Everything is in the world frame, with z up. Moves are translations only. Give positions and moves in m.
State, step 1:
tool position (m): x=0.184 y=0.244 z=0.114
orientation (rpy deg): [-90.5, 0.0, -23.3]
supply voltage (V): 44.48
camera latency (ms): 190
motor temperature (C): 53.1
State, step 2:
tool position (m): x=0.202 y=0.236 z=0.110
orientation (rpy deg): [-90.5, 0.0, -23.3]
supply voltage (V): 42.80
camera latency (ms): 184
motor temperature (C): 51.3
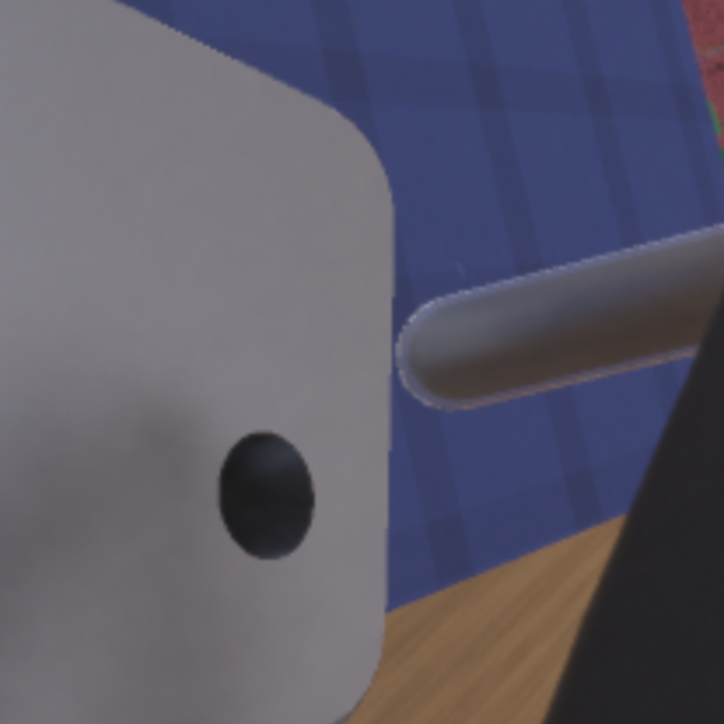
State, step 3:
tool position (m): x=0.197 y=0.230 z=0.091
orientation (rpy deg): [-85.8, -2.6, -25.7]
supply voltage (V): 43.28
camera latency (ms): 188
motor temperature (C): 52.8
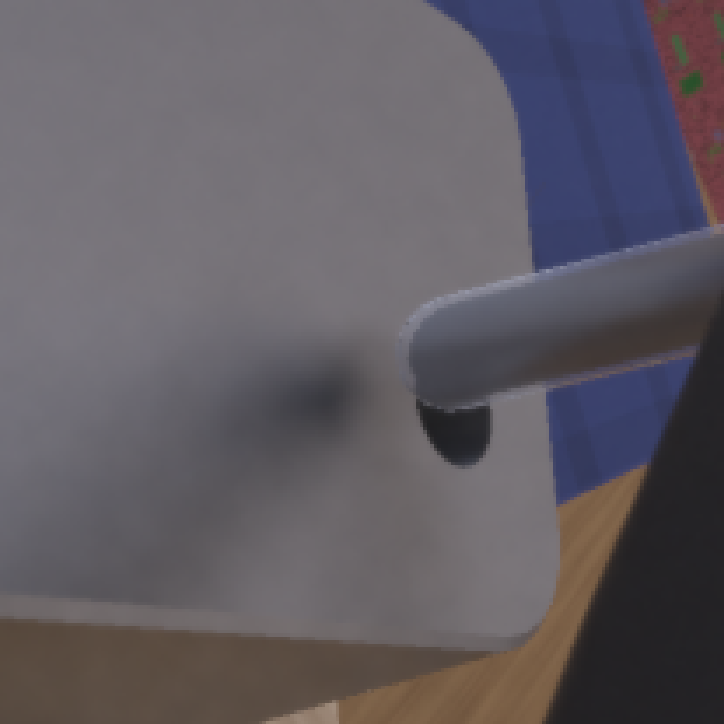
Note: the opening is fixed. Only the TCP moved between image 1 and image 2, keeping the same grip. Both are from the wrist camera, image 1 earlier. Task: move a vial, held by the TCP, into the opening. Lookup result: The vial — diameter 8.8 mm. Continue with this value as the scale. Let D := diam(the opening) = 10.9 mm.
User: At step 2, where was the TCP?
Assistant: x=0.202 y=0.236 z=0.110
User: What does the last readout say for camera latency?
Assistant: 188 ms
